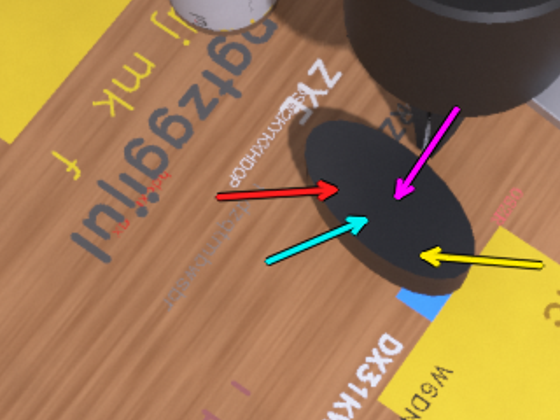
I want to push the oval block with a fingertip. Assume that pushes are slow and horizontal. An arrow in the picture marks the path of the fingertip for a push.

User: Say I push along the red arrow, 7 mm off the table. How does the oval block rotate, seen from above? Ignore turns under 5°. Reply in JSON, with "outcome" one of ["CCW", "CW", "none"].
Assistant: {"outcome": "CW"}
